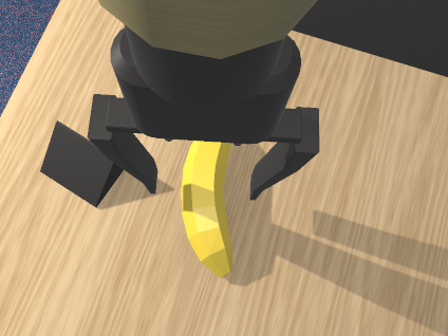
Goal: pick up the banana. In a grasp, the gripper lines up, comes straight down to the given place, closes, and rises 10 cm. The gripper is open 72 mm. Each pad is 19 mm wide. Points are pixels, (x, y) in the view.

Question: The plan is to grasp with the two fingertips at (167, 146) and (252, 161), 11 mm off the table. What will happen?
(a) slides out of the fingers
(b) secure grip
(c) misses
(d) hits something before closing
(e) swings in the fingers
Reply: b
